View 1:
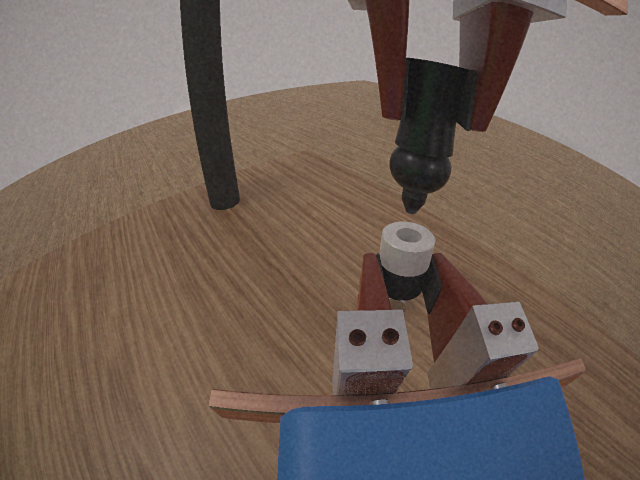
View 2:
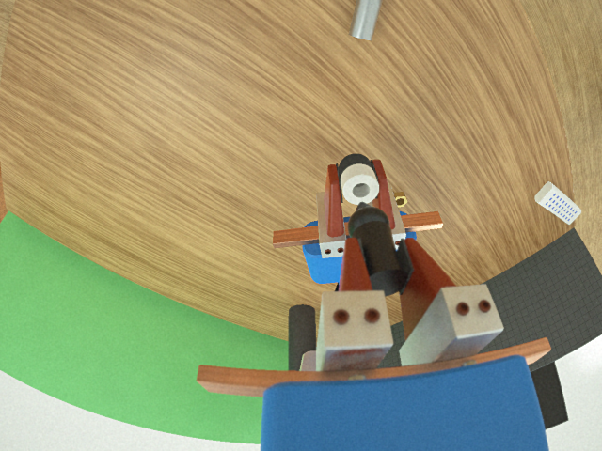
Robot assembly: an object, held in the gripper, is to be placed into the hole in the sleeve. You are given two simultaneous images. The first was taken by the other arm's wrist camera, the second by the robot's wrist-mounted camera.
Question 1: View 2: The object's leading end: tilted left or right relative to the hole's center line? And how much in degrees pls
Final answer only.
Left, 3 degrees
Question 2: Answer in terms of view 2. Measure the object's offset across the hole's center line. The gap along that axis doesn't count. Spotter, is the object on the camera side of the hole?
No
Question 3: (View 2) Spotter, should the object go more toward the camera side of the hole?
Yes
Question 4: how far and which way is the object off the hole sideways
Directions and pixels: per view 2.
1 mm left
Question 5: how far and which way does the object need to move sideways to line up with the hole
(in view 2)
1 mm right
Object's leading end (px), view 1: [410, 211]
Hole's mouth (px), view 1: [409, 235]
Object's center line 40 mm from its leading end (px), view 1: [433, 92]
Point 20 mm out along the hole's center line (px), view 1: [417, 184]
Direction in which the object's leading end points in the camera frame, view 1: [-0.05, 0.81, 0.58]
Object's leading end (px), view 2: [361, 204]
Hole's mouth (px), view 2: [361, 190]
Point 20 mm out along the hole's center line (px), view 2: [367, 215]
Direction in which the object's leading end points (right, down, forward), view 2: [-0.05, -0.69, 0.72]
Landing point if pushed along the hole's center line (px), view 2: [358, 192]
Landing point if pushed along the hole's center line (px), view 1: [406, 236]
